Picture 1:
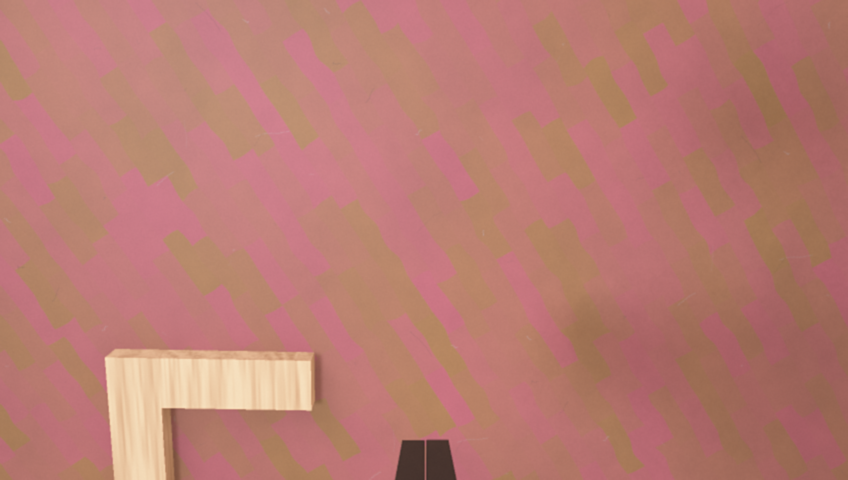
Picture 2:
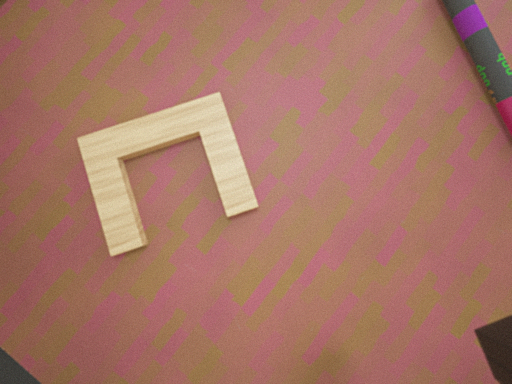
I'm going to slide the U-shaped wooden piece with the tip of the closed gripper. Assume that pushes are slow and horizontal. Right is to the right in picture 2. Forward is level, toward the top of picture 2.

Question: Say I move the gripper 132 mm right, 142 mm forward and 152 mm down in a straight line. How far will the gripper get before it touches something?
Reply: About 221 mm
